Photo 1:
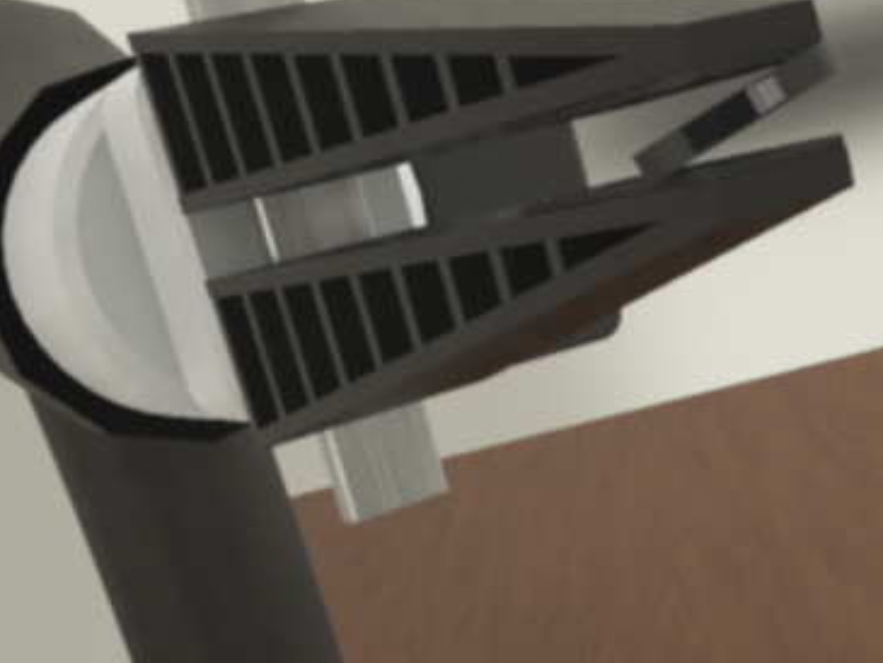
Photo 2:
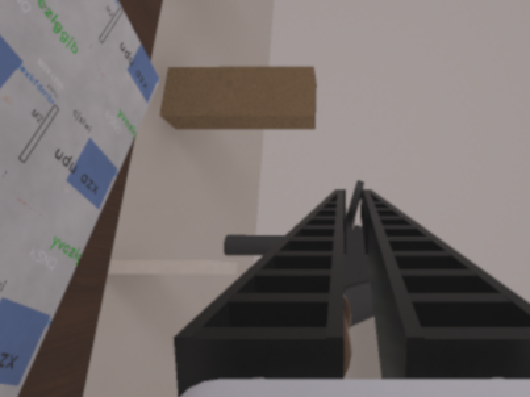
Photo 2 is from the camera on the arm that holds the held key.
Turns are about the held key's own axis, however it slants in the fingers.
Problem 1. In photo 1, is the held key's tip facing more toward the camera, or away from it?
Toward
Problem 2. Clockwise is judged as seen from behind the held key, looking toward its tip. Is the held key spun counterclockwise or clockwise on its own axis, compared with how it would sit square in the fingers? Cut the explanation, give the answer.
Clockwise
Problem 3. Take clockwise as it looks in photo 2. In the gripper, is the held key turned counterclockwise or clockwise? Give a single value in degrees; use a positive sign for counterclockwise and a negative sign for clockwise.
-17
